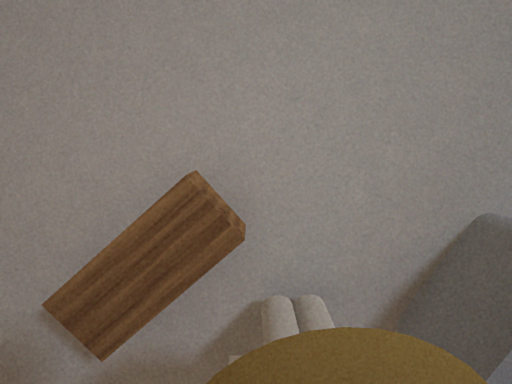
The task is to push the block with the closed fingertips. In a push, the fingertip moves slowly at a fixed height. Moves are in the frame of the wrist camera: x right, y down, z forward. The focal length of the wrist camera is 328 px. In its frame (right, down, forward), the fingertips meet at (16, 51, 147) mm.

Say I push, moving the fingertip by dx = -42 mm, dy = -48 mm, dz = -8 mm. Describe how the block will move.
It slides, and turns counterclockwise by about 40° (seen from above).

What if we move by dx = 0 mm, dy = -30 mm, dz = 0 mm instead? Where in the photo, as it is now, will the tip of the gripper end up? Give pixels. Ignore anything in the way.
(292, 238)

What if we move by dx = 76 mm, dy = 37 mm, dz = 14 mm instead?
(444, 372)
